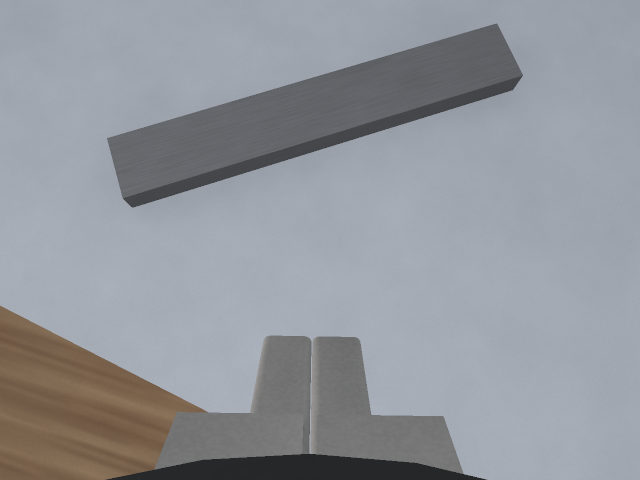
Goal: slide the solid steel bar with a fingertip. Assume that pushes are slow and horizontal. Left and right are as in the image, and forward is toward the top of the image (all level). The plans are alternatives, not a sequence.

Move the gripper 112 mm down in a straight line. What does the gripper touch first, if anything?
Nothing

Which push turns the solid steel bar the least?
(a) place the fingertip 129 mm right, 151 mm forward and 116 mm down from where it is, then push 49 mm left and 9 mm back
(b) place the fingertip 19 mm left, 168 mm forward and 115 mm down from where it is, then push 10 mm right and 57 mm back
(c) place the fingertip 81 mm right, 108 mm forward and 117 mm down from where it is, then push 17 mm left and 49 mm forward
(a)

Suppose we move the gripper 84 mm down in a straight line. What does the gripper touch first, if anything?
Nothing
